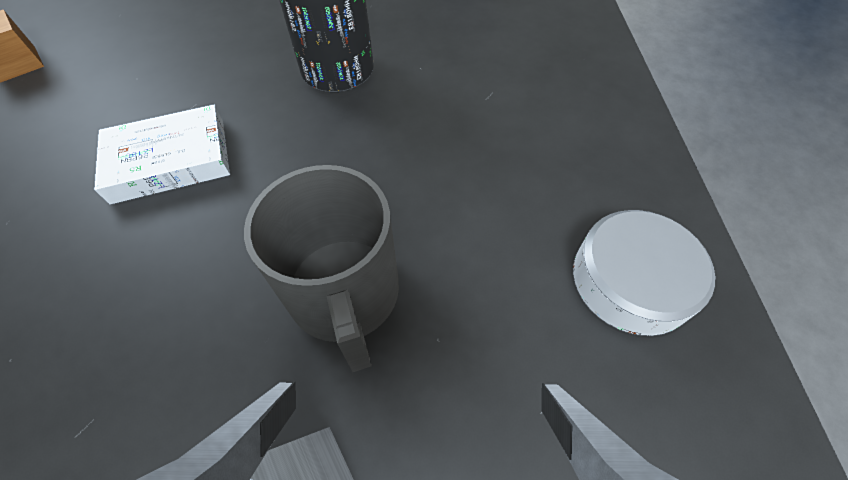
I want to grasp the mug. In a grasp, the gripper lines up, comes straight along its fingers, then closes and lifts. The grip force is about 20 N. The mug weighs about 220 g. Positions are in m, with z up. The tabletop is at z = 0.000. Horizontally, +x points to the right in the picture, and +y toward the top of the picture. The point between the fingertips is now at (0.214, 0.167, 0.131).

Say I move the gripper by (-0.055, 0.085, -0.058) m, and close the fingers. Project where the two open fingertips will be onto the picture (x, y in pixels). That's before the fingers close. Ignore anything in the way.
(248, 263) and (400, 264)

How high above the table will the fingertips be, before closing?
0.073 m

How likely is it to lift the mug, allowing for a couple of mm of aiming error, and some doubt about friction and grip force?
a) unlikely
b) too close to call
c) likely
c

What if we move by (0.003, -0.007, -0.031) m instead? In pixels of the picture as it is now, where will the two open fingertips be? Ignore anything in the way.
(320, 430) and (535, 432)

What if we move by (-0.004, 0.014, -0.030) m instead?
(308, 377) and (511, 379)

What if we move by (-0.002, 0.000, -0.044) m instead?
(316, 417) and (515, 419)

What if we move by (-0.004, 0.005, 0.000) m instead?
(286, 380) and (527, 381)
